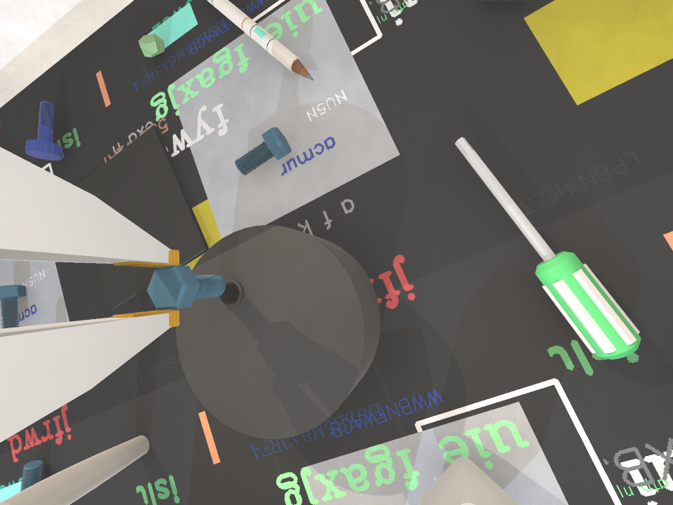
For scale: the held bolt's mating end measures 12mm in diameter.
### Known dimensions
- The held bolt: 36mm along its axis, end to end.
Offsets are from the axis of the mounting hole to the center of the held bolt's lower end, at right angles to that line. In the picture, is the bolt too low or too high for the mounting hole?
It's too high in the picture.

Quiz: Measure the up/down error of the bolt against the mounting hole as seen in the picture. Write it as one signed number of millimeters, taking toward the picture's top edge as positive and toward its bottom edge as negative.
+4.4 mm

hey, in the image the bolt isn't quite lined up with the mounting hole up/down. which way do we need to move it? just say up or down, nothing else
down

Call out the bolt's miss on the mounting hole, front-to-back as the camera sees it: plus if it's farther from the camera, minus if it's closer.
+4.6 mm
